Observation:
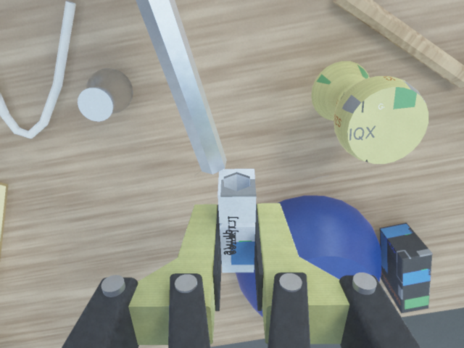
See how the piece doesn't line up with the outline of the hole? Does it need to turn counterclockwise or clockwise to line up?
counterclockwise
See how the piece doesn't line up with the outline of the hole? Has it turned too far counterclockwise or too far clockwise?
clockwise
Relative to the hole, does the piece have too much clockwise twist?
Yes.
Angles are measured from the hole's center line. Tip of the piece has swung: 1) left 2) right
2
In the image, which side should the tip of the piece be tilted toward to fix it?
Left
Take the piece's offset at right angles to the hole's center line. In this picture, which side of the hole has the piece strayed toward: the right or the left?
It has strayed toward the left.
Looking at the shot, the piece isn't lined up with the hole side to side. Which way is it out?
Left
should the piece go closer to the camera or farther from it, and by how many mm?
closer to the camera, 5.3 mm
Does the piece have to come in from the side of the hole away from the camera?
Yes
